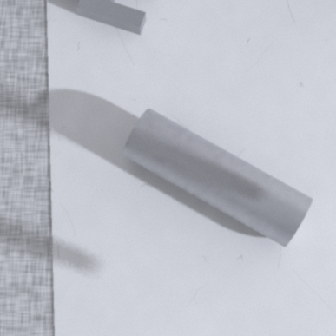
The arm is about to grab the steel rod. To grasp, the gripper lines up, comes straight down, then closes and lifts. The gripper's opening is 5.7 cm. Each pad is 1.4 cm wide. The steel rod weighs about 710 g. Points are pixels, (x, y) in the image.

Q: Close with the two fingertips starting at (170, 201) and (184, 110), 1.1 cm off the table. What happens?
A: It swings in the fingers, since they grip too far from its center of mass.
